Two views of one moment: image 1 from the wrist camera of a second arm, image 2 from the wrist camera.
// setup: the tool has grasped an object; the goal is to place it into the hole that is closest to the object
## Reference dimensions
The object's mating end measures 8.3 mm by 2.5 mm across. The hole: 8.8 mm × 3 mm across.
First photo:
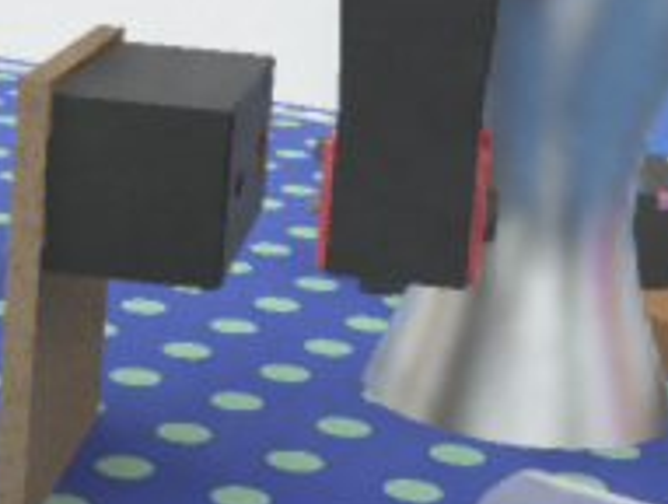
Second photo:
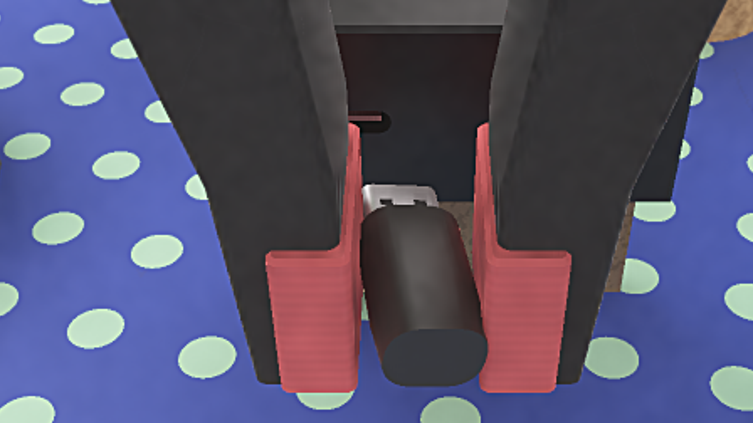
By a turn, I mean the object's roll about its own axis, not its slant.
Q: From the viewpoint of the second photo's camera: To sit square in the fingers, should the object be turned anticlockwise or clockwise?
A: anticlockwise

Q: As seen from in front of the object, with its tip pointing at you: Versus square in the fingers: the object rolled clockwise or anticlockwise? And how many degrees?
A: anticlockwise, 9°
